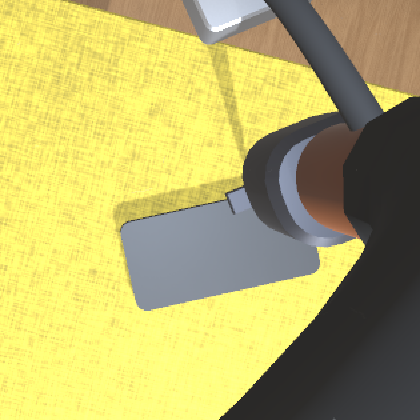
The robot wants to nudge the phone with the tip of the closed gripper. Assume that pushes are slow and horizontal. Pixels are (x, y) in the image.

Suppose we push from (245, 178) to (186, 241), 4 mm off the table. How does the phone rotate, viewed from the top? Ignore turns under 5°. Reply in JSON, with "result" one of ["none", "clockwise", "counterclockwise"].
{"result": "counterclockwise"}
